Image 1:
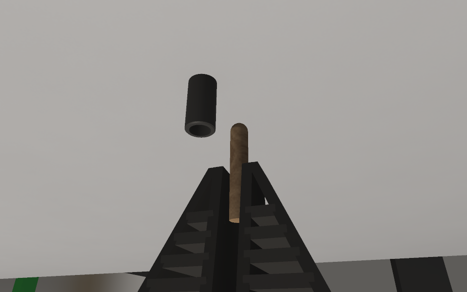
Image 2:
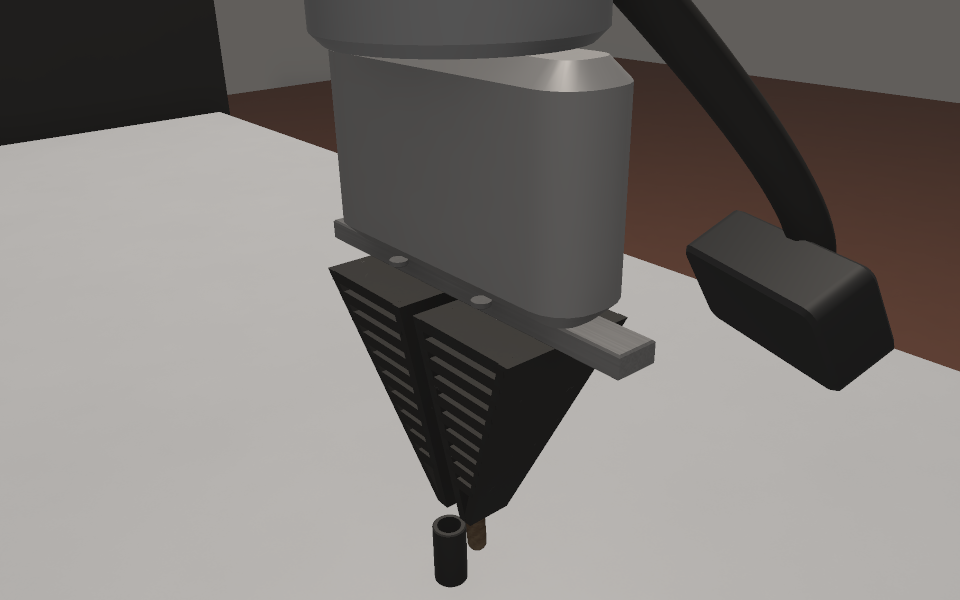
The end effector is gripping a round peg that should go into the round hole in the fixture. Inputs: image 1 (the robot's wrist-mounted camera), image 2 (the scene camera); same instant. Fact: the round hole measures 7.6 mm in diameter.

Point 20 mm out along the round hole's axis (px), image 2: [447, 472]
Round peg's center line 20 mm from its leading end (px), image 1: [239, 181]
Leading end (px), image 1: [239, 124]
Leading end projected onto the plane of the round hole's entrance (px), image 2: [477, 548]
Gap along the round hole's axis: 0.2 mm
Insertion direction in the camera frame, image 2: [0.02, 0.91, 0.42]
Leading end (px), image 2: [477, 547]
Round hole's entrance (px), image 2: [449, 524]
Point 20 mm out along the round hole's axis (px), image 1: [196, 185]
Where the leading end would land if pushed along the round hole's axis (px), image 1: [239, 123]

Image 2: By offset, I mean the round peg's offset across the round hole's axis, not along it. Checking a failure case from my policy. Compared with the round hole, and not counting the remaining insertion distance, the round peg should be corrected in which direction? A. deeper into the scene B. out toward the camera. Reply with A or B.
A

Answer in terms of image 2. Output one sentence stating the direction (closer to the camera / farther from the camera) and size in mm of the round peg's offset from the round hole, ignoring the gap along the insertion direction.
The round peg is 11.2 mm closer to the camera.
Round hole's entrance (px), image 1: [200, 130]
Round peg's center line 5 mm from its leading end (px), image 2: [476, 534]

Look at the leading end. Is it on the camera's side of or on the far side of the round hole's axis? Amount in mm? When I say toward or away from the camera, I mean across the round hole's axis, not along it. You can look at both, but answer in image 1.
5.0 mm to the camera's side
